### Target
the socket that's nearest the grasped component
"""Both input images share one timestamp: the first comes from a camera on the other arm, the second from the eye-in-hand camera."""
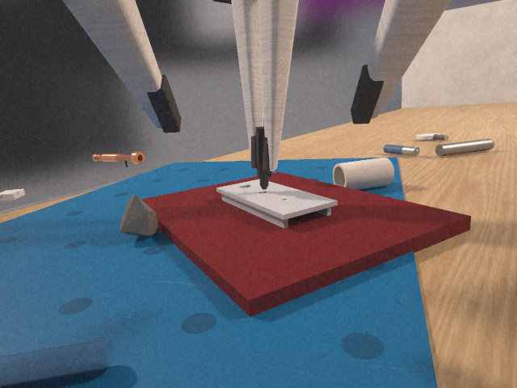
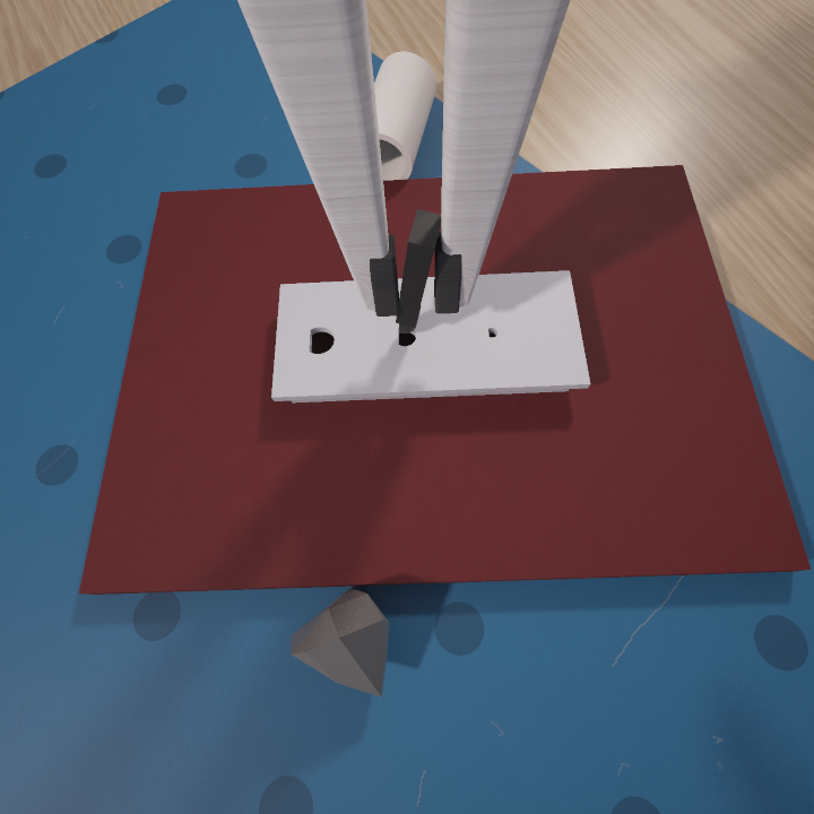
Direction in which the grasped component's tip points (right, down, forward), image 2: [-0.11, 0.37, 0.92]
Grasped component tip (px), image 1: (264, 188)
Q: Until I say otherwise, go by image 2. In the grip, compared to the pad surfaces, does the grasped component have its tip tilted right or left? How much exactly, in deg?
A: Left, 8.5°
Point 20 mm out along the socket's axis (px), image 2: (401, 295)
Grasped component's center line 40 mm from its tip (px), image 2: (425, 231)
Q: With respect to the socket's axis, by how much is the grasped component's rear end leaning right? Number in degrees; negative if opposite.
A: 8.5
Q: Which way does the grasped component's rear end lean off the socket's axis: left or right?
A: Right
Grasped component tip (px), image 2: (405, 329)
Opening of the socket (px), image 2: (405, 336)
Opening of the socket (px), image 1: (262, 192)
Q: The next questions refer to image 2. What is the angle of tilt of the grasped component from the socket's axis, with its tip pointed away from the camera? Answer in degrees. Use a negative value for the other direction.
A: 0.9
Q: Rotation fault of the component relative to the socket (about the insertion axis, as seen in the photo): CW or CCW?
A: CW
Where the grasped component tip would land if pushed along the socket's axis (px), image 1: (264, 191)
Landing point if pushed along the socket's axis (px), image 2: (405, 332)
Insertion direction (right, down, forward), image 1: [0.08, 0.96, 0.25]
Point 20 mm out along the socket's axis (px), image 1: (260, 162)
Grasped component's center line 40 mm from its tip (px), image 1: (263, 129)
